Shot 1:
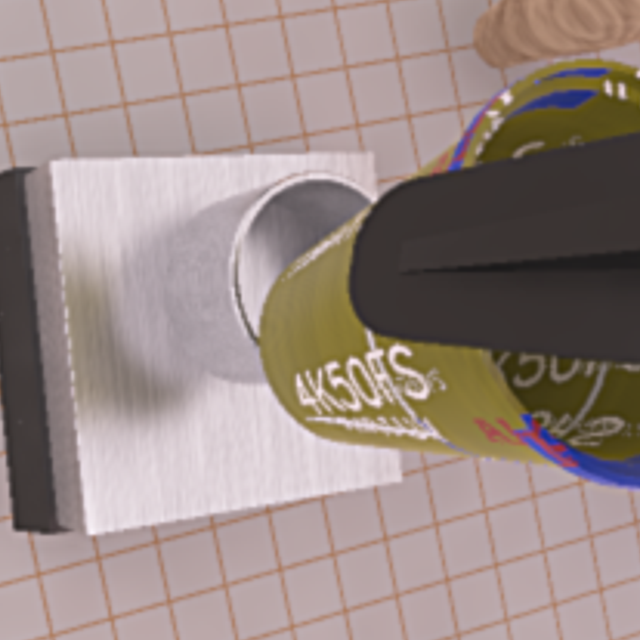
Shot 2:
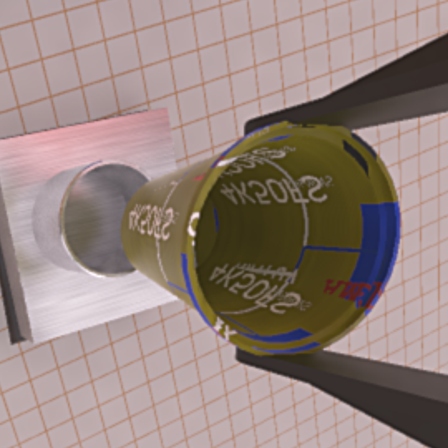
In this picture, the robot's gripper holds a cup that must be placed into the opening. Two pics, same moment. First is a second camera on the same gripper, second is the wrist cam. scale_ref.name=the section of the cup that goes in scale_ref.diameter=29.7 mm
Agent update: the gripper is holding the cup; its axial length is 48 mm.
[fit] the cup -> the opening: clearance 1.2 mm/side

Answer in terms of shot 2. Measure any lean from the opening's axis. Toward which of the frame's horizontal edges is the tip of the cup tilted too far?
Toward the top edge
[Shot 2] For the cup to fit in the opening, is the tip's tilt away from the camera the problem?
Yes
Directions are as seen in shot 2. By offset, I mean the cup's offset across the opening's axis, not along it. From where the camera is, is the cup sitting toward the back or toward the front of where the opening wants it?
back
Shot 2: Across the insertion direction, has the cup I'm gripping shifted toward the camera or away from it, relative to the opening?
It has shifted away from the camera.
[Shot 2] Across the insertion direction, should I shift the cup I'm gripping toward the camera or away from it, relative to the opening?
I should shift it toward the camera.
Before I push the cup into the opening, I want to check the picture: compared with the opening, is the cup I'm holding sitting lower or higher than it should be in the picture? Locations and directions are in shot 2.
lower
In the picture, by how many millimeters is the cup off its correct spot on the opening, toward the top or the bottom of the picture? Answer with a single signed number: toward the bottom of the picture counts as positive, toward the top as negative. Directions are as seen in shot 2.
+3 mm
